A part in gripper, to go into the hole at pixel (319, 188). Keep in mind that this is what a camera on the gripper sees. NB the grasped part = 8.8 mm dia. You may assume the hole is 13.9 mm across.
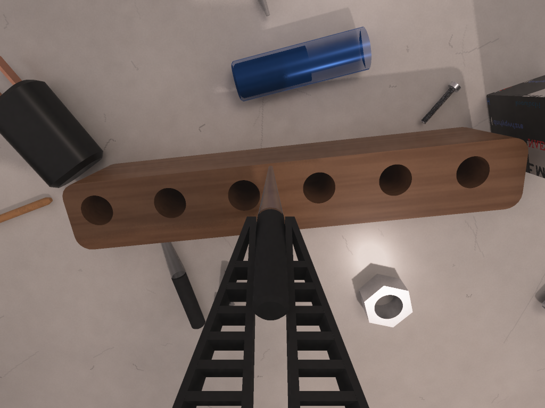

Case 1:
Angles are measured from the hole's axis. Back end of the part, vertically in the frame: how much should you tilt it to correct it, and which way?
15°, up

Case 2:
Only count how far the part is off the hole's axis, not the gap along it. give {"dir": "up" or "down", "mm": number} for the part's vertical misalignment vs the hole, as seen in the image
{"dir": "up", "mm": 9.7}

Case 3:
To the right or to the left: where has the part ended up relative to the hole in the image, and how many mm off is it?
To the left, 20.8 mm

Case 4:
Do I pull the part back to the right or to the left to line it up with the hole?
right

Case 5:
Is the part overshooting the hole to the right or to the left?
left
